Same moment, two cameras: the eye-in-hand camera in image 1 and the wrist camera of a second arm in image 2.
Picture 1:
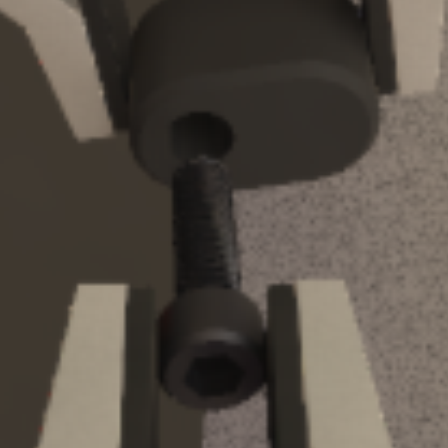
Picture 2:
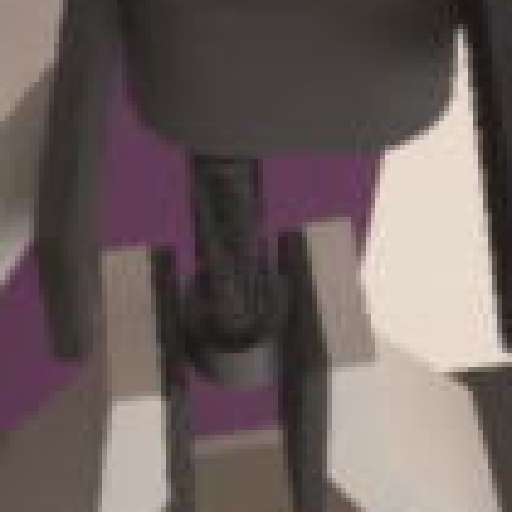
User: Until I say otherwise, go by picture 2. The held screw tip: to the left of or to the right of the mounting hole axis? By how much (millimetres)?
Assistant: 0.0 mm
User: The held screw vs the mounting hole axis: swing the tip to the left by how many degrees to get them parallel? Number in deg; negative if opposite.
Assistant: -1
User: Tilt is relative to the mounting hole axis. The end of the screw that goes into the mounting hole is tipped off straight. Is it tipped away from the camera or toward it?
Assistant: away
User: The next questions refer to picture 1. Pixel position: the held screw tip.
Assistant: [201, 179]
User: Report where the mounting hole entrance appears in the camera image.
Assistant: [199, 138]
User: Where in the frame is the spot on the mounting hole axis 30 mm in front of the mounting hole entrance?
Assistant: [206, 371]
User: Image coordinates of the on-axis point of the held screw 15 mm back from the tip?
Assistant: [208, 287]
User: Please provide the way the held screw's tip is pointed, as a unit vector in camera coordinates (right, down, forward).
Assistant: [-0.05, -0.52, 0.85]
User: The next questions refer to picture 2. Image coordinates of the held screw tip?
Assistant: [222, 139]
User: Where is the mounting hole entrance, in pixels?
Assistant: [219, 89]
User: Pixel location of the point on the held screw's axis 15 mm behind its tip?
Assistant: [232, 264]
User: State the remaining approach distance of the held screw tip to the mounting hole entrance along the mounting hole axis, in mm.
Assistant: 6.0 mm
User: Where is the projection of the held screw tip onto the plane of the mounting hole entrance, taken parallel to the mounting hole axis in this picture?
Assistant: [220, 87]
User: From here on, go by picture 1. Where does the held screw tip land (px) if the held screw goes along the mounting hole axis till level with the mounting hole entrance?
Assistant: [200, 139]
